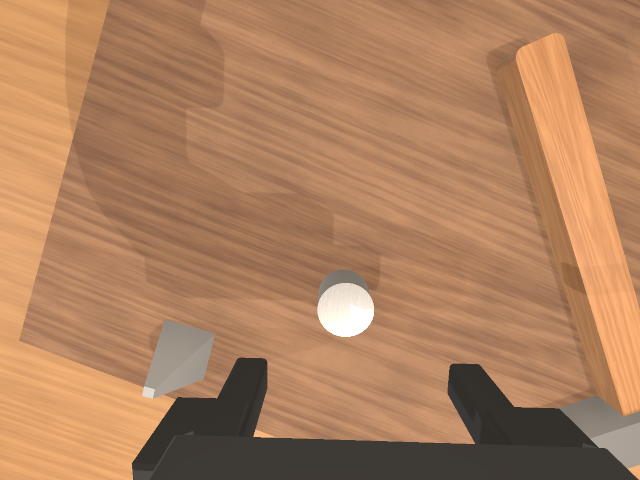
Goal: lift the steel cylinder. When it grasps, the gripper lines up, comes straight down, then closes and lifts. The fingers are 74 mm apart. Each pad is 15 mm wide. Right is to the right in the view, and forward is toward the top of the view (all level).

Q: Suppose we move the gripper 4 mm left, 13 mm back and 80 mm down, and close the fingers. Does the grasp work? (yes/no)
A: no

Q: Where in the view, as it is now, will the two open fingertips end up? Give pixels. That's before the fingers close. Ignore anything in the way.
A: [283, 324] and [398, 327]

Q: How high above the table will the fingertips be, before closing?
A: 8 mm

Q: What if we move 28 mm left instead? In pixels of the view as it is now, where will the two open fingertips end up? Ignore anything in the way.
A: [201, 372] and [379, 377]

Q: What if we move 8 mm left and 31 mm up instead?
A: [228, 425] and [455, 432]
